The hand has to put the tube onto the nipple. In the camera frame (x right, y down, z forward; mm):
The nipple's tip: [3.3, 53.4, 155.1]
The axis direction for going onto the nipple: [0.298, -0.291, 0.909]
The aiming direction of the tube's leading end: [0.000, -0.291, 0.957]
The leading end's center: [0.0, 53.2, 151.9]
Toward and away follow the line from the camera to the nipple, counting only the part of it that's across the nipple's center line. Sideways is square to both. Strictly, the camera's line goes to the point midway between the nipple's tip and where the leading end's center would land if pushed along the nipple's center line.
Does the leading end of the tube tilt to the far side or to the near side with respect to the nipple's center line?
far side
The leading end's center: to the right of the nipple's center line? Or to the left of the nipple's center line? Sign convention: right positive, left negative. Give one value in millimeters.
-2.5
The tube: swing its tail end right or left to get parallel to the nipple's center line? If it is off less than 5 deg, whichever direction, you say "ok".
left
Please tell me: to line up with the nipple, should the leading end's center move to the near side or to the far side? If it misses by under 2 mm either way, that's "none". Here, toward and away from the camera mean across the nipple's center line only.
none
